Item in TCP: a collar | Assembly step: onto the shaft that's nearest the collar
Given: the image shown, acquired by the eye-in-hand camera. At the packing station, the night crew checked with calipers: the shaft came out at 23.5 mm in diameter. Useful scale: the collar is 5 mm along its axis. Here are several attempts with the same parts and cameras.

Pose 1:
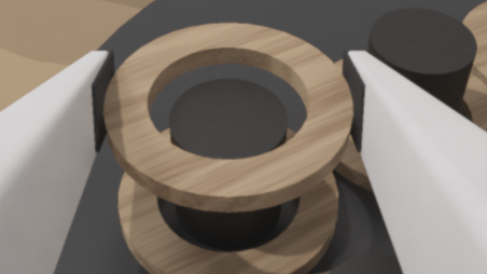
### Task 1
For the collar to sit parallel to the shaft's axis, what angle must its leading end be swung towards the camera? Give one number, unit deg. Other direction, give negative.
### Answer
0

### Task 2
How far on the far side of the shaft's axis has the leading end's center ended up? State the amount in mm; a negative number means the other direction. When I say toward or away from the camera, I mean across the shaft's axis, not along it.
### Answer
0.0

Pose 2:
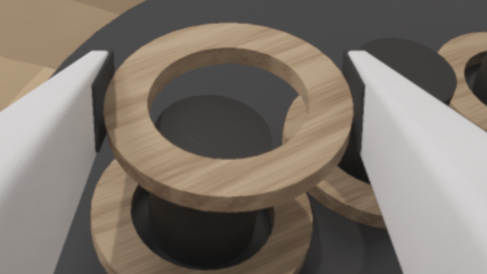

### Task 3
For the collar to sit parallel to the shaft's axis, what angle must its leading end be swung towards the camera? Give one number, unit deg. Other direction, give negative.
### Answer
1

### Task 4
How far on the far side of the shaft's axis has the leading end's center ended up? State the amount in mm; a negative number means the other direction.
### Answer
3.2
